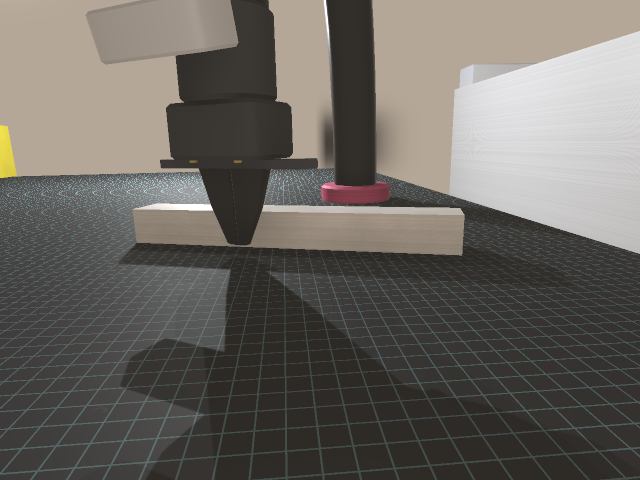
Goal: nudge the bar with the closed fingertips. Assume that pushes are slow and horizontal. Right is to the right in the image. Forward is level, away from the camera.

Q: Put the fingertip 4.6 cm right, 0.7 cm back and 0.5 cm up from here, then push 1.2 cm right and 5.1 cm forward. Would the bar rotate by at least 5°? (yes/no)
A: yes
